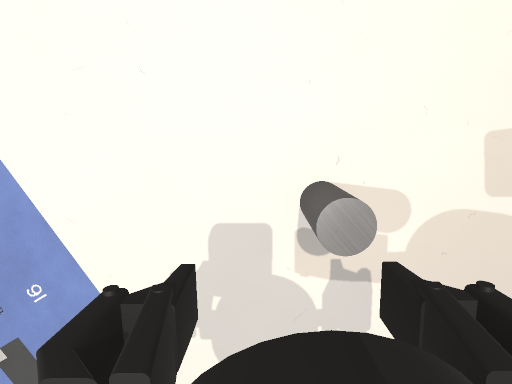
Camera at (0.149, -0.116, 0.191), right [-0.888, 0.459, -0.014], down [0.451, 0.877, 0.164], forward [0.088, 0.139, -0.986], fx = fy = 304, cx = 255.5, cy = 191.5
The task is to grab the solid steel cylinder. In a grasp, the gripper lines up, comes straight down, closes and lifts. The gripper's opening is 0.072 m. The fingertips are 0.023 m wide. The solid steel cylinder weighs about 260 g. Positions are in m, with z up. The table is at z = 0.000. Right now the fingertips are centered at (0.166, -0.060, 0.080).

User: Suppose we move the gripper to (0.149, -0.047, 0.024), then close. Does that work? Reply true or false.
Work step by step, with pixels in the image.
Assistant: Open fingertips: (252, 249) and (378, 248)
Their height above the table: 0.024 m
Way in: clear.
The fingers overlap it by 0.034 m from their tips.
They only catch its edge, so the first finger pushes it aside.
Answer: false
